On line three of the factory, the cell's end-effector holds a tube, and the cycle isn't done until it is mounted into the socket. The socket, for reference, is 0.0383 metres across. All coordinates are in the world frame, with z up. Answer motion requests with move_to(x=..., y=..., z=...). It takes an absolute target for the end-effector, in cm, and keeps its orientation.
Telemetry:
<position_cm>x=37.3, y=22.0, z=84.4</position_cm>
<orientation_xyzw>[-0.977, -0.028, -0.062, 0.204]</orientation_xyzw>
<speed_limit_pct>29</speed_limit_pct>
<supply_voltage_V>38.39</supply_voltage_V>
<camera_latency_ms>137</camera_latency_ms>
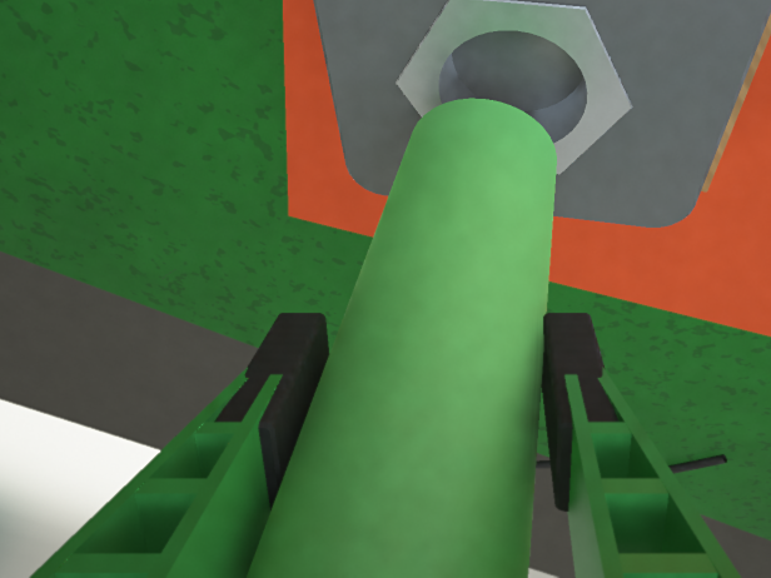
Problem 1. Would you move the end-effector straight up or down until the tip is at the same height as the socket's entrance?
move_to(x=37.3, y=22.0, z=83.3)
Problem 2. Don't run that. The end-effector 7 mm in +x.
move_to(x=38.0, y=22.0, z=84.4)
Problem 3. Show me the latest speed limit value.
29%
